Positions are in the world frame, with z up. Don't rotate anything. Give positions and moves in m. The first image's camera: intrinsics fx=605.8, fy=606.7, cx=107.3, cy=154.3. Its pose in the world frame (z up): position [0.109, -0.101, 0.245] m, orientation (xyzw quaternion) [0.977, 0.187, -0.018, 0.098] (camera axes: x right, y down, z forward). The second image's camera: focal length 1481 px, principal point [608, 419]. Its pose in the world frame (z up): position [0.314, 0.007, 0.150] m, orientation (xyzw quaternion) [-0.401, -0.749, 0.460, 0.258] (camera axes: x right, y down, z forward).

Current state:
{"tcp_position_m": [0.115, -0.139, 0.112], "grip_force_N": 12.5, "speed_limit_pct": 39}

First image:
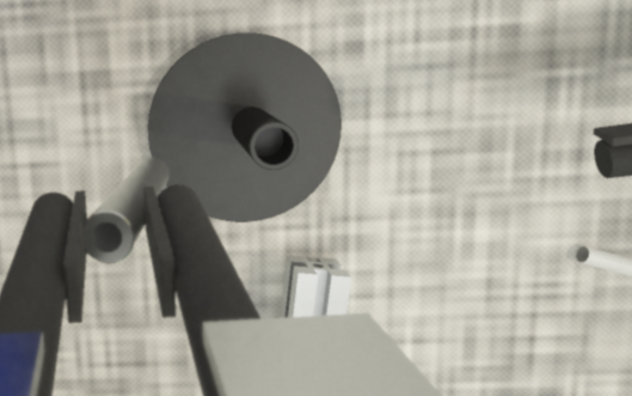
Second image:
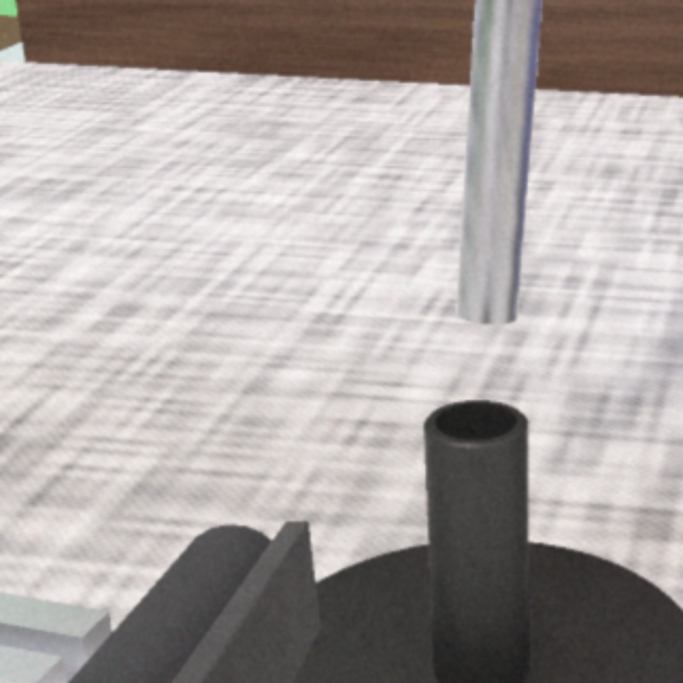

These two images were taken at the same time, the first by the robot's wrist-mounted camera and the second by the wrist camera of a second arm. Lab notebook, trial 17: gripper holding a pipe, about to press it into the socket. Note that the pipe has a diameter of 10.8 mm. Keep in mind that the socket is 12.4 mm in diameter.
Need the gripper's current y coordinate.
-0.139 m
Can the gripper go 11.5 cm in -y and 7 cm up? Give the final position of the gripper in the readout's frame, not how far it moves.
[0.115, -0.254, 0.182]
